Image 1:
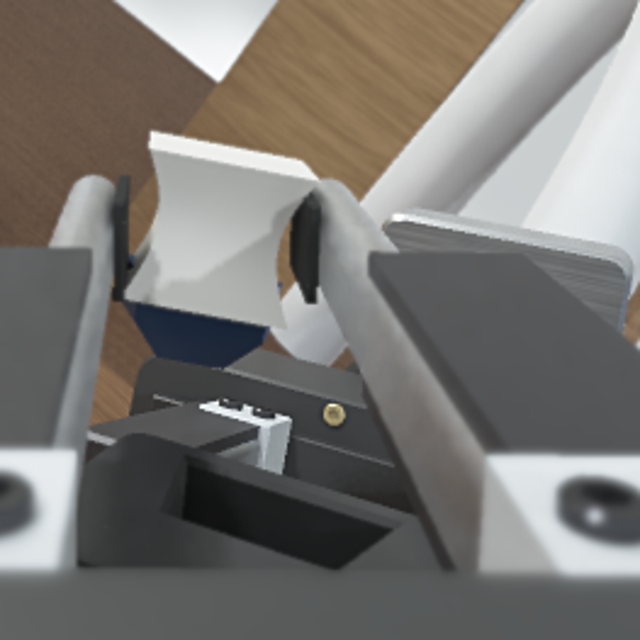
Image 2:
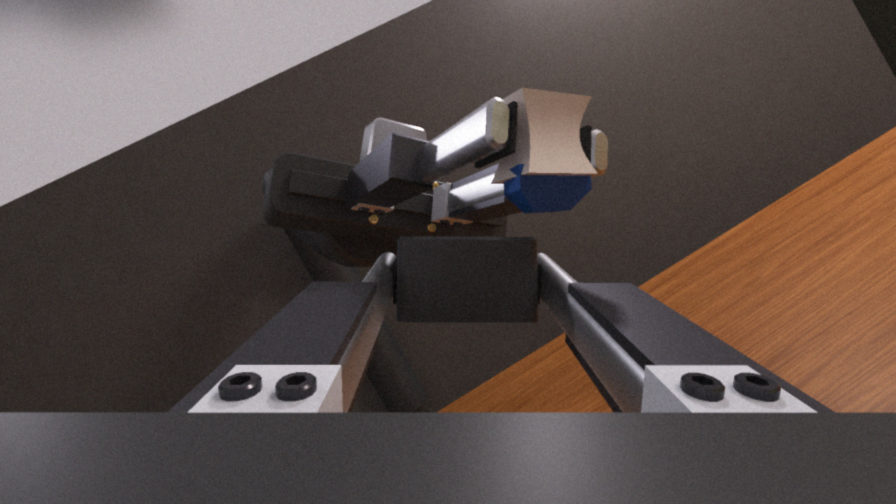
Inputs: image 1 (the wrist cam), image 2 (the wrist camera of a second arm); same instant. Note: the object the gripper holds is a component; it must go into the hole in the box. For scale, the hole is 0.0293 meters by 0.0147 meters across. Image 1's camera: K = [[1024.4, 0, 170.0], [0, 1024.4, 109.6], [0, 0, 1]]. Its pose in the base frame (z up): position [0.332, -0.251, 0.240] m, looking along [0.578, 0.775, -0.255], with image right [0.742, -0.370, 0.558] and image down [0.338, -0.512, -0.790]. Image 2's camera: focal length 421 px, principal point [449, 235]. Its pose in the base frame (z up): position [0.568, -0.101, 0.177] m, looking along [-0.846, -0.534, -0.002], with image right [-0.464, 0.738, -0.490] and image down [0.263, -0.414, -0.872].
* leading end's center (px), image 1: [189, 355]

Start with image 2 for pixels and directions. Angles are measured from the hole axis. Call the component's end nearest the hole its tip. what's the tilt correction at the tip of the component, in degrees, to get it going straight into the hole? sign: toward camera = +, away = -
+4.1°

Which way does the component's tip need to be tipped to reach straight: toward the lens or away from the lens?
Toward the lens, by 4.1°.
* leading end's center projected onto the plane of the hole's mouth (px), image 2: [545, 232]
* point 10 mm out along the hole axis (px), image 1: [277, 438]
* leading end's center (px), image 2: [545, 211]
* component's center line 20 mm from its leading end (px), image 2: [540, 146]

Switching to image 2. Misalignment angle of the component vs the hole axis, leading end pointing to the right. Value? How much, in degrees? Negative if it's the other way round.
4.0

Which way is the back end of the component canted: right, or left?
It's canted left.
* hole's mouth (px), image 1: [268, 512]
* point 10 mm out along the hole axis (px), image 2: [461, 211]

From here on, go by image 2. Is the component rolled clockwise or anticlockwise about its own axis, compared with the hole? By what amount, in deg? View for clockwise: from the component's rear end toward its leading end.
26.0 deg anticlockwise
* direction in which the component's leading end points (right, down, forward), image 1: [-0.19, 0.98, 0.10]
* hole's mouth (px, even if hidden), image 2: [461, 238]

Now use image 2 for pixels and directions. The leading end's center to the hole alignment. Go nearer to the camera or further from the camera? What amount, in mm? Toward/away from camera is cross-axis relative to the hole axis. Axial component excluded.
24.3 mm further
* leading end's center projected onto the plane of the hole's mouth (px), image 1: [185, 393]
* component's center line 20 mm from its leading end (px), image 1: [213, 236]
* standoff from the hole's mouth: 6.4 mm

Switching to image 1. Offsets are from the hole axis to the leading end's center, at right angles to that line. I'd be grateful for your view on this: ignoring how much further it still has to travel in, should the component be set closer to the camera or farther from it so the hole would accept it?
closer
